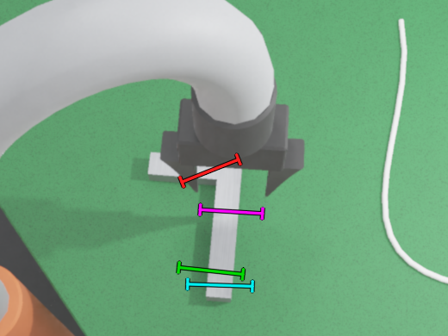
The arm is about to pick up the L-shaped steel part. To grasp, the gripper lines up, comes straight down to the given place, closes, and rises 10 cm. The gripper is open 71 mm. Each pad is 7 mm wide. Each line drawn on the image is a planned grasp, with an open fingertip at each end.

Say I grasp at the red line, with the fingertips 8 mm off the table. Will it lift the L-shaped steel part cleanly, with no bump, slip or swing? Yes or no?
No
